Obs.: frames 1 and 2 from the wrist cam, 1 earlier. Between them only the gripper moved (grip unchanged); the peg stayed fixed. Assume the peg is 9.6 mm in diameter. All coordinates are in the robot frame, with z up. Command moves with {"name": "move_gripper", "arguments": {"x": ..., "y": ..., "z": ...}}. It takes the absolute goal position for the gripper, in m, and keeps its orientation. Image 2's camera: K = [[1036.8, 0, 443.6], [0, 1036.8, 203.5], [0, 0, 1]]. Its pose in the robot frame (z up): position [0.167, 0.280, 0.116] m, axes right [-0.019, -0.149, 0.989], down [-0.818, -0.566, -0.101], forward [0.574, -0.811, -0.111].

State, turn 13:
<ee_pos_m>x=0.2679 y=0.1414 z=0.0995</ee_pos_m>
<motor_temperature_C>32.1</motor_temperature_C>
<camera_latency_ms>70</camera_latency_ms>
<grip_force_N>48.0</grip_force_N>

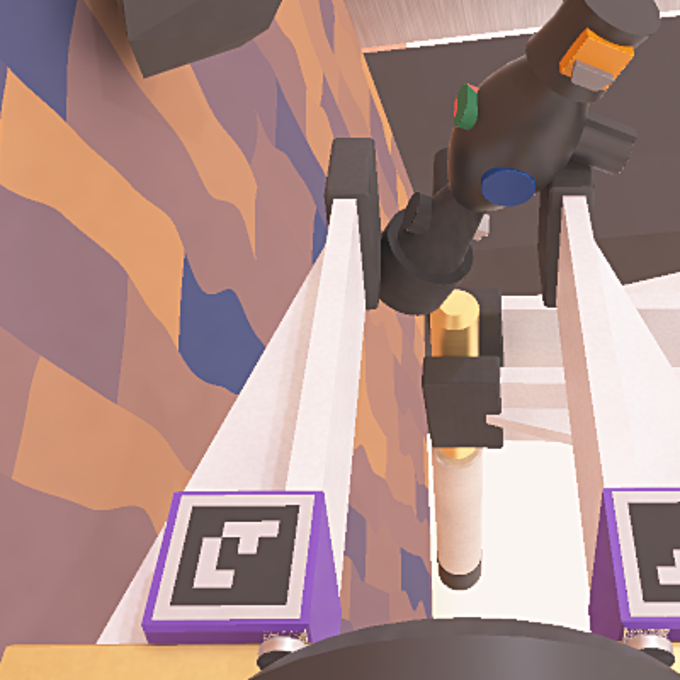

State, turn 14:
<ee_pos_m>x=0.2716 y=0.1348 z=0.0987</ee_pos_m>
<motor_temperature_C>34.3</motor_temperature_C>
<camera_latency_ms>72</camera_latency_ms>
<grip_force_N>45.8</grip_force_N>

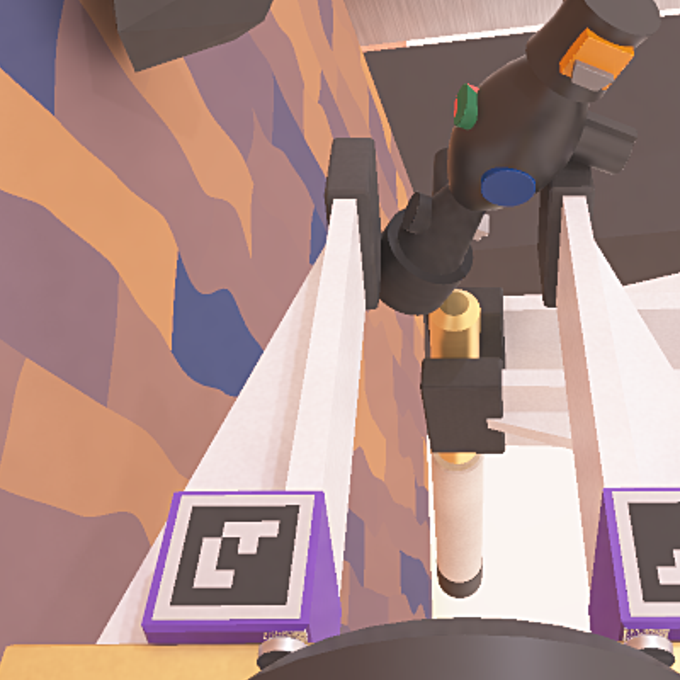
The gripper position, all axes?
x=0.2716 y=0.1348 z=0.0987
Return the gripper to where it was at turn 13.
{"name": "move_gripper", "arguments": {"x": 0.2679, "y": 0.1414, "z": 0.0995}}
